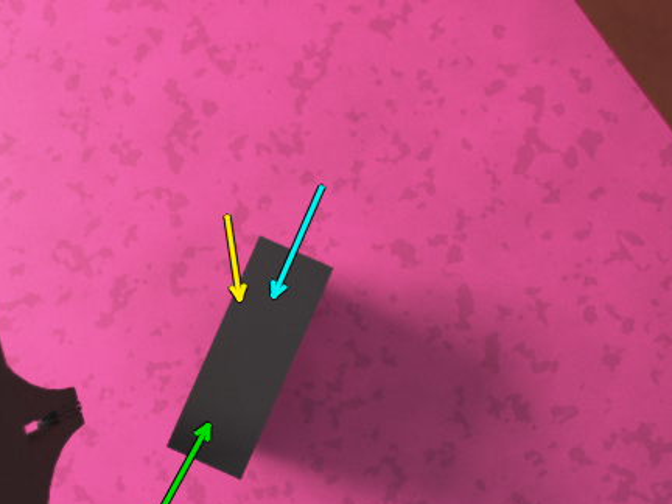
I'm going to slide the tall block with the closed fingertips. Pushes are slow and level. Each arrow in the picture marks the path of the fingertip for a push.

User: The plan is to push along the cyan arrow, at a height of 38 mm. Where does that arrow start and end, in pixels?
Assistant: From (321, 187) to (273, 295)

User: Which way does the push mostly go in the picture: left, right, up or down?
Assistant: down

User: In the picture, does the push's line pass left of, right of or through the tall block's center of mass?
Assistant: Through it

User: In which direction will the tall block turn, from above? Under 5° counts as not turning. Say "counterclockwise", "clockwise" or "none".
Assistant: none
